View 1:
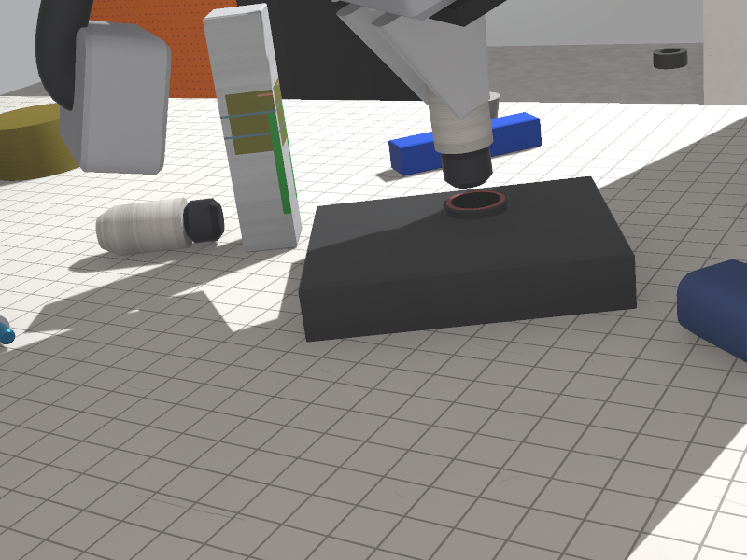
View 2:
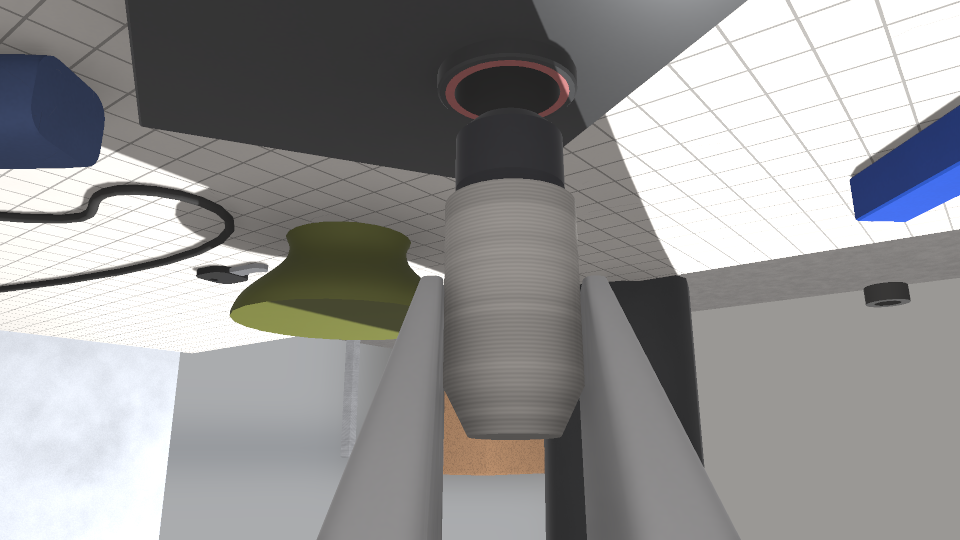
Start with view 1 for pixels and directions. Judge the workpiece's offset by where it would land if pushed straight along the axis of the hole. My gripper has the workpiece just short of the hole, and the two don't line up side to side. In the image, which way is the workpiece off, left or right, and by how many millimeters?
Left, 2 mm

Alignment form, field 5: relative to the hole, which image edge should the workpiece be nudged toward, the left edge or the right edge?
Right edge

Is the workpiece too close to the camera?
Yes.

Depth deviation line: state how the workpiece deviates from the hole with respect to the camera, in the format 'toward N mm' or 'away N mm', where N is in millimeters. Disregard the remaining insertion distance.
toward 1 mm

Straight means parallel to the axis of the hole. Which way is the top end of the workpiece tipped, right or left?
It's tipped left.
